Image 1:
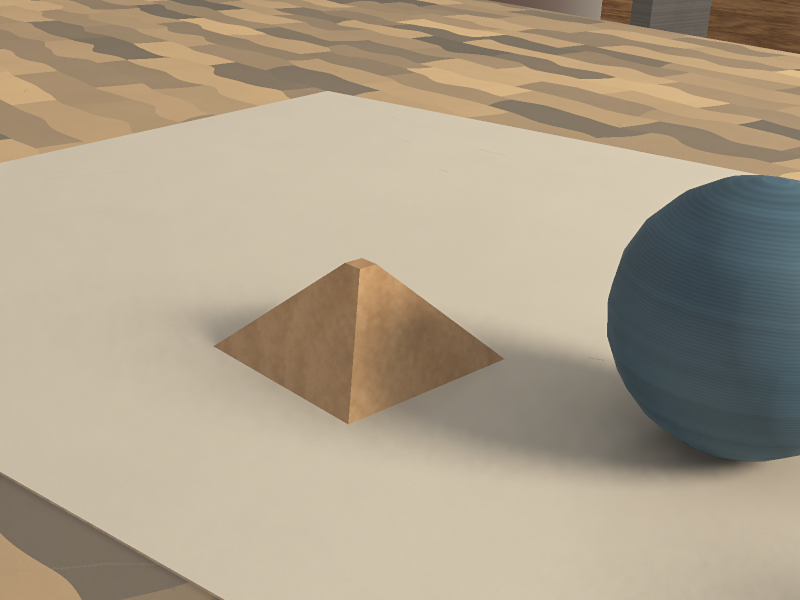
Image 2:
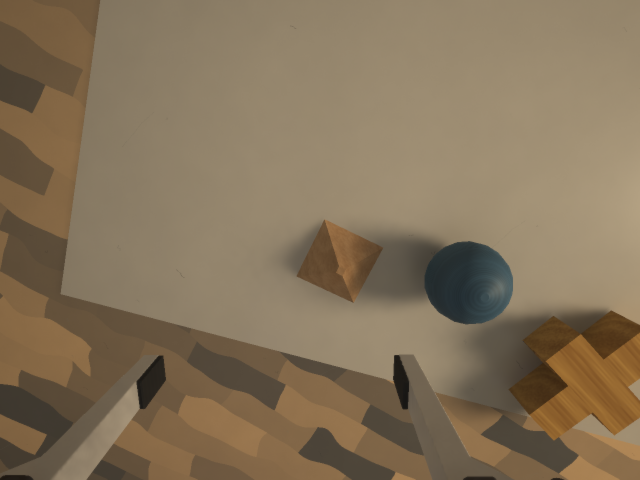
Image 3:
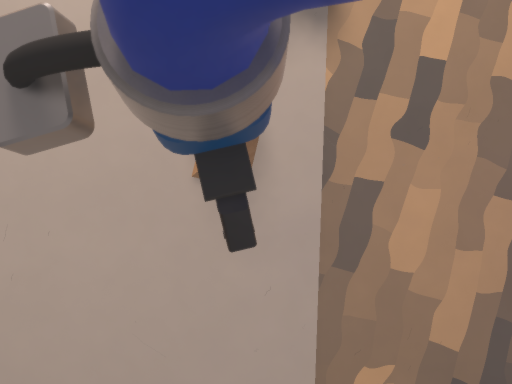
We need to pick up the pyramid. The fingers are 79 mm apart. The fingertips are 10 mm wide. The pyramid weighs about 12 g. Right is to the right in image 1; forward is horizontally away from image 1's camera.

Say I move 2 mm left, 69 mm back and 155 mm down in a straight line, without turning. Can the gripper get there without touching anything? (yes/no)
no
